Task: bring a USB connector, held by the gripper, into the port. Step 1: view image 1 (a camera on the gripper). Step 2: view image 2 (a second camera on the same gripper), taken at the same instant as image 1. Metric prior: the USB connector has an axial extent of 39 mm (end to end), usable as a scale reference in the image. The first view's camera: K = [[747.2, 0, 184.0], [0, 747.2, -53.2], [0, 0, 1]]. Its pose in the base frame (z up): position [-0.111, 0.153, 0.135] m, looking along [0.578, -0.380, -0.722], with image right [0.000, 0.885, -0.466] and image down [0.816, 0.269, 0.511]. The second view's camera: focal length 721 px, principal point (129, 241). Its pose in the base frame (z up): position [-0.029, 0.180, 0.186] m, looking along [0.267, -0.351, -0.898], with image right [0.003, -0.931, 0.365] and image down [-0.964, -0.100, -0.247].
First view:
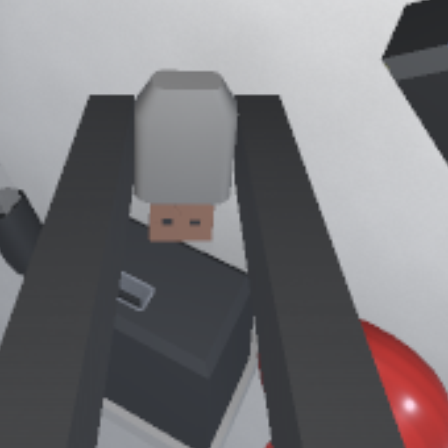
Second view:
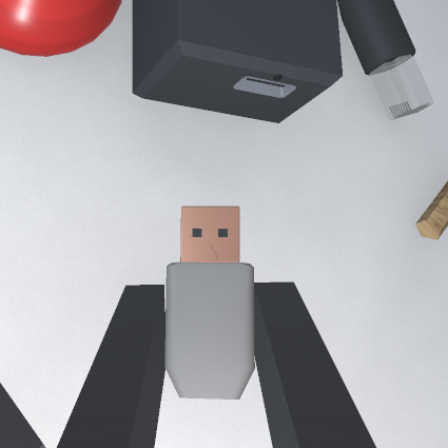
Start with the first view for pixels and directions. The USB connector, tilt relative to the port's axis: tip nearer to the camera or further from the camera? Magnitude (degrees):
nearer, 3.6°

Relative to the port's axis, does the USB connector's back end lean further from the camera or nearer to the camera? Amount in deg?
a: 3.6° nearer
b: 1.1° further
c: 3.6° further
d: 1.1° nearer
c

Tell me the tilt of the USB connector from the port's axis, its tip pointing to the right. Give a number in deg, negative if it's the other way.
-2.1

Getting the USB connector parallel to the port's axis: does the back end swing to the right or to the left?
left

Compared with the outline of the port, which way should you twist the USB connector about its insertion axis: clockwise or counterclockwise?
Twist it clockwise.

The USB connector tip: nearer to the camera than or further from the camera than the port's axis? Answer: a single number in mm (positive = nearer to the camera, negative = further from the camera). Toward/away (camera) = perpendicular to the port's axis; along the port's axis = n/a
7.7

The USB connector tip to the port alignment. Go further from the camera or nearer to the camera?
further
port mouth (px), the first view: (122, 286)
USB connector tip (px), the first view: (180, 232)
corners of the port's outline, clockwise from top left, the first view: (105, 265), (152, 289), (141, 309), (93, 284)
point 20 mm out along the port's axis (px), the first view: (118, 234)
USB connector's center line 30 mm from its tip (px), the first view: (185, 118)
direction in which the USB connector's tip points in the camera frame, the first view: [-0.03, 0.85, 0.52]
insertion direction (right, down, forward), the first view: [0.00, 0.82, 0.58]
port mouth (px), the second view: (264, 87)
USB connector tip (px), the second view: (210, 208)
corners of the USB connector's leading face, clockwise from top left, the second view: (181, 205), (239, 205), (238, 211), (182, 211)
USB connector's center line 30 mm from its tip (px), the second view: (209, 353)
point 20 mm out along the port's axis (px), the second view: (269, 169)
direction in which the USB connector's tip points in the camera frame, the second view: [0.03, -0.98, 0.20]
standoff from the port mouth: 30.7 mm
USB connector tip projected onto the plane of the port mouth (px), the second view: (206, 76)
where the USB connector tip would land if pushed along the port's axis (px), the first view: (180, 315)

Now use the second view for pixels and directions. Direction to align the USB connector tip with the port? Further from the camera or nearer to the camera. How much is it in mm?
further, 7.3 mm
